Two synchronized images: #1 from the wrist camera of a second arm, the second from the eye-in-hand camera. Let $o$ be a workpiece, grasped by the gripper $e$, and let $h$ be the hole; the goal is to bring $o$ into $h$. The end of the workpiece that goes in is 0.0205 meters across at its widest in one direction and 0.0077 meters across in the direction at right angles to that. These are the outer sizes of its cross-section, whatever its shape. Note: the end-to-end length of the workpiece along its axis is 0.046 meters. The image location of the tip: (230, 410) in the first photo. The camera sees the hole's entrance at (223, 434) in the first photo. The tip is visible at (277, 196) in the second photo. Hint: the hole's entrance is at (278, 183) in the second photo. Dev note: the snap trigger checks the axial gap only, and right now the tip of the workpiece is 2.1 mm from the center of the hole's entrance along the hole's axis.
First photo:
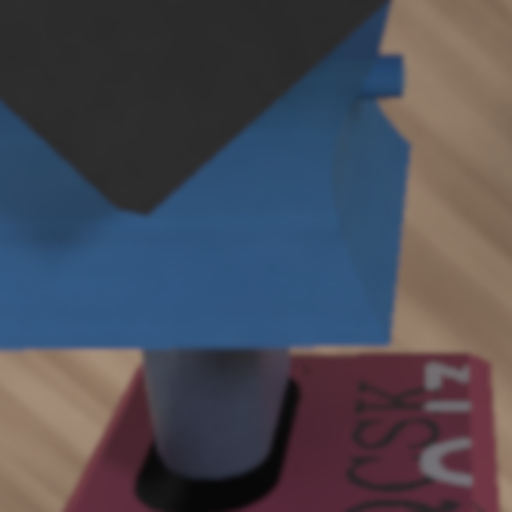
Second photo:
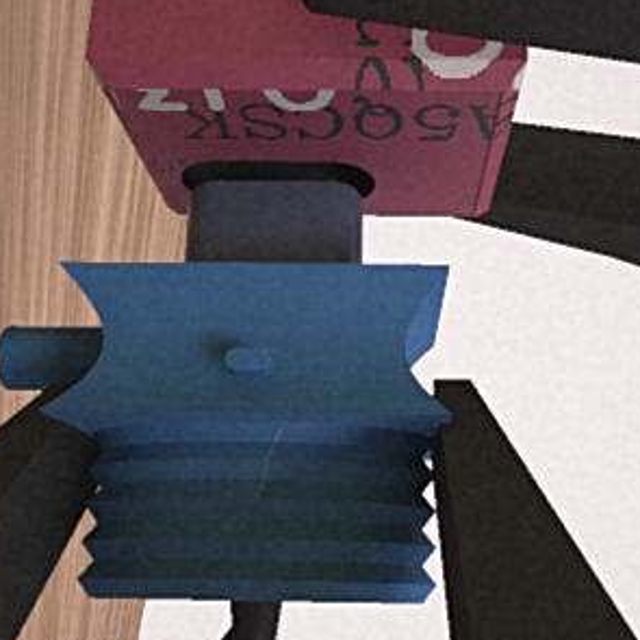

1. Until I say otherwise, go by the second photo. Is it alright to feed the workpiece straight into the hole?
Yes. It's lined up and straight, so guide it straight in.
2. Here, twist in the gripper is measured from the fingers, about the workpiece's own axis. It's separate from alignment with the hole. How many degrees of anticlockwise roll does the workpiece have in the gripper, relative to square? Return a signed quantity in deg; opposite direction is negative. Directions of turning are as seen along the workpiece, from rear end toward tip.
0.1
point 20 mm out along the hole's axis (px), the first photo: (187, 173)
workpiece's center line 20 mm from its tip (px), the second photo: (268, 358)
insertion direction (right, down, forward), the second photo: [0.02, -0.96, 0.28]
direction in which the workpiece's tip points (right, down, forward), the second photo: [0.02, -0.96, 0.28]
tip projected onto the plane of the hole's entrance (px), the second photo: (278, 180)
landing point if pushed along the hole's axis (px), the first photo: (233, 434)
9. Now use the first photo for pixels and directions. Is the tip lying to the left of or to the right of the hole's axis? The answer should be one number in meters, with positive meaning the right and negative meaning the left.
0.0008
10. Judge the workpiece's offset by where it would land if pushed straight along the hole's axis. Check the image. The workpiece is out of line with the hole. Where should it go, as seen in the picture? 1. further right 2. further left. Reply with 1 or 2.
2
